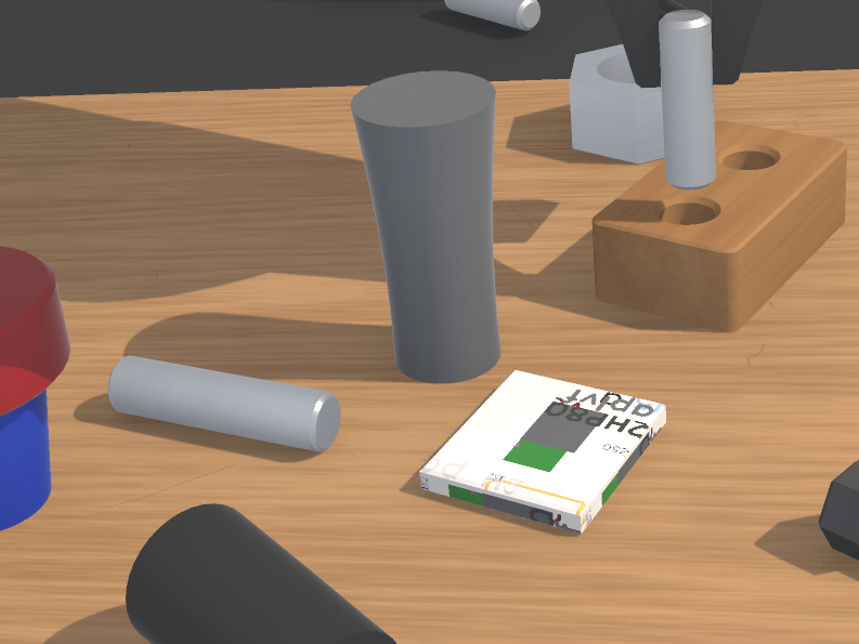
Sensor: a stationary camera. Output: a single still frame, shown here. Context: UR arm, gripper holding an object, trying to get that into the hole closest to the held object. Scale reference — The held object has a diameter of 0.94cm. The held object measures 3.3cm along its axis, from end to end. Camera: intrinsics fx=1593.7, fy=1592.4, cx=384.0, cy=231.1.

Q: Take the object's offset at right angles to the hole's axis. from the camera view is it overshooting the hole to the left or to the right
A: to the right
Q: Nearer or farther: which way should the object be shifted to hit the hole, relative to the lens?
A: Farther
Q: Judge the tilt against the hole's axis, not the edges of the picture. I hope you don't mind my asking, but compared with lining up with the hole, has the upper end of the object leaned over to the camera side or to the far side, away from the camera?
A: Far side
